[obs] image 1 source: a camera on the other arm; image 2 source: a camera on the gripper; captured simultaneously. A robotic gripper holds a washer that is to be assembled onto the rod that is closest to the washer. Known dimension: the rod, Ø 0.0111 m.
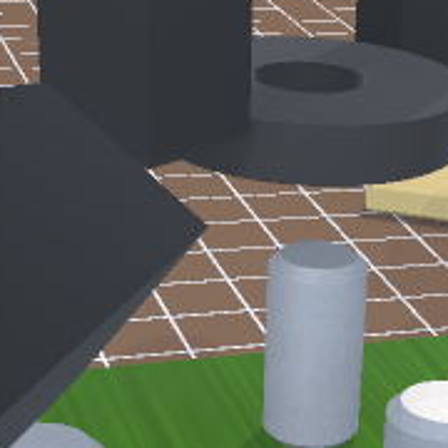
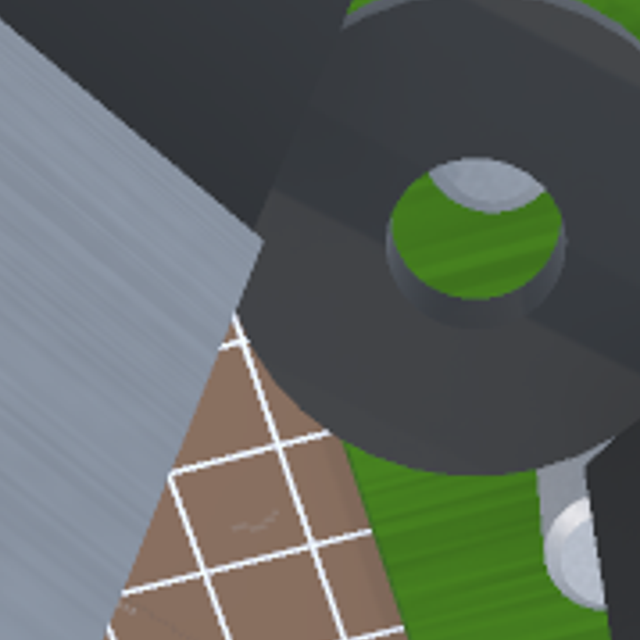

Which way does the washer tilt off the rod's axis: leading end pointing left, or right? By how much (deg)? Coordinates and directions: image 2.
0°
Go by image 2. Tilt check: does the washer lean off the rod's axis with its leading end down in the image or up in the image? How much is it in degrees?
0°
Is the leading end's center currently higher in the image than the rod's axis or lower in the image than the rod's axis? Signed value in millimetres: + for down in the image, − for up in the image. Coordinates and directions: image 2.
1.8
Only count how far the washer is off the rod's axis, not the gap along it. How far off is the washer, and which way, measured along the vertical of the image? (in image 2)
1.8 mm toward the bottom
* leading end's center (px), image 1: x=306, y=134
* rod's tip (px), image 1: x=318, y=254
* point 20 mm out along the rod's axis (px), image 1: x=327, y=72
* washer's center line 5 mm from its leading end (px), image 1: x=308, y=87
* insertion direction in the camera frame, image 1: [-0.07, 0.86, 0.51]
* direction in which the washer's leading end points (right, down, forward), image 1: [-0.07, 0.86, 0.51]
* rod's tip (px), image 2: x=493, y=148
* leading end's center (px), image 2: x=475, y=218
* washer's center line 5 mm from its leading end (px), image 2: x=476, y=240
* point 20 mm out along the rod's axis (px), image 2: x=497, y=223
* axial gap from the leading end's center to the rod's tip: 12.9 mm
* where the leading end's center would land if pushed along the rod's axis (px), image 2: x=474, y=170
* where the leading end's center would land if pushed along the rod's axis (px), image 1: x=301, y=249
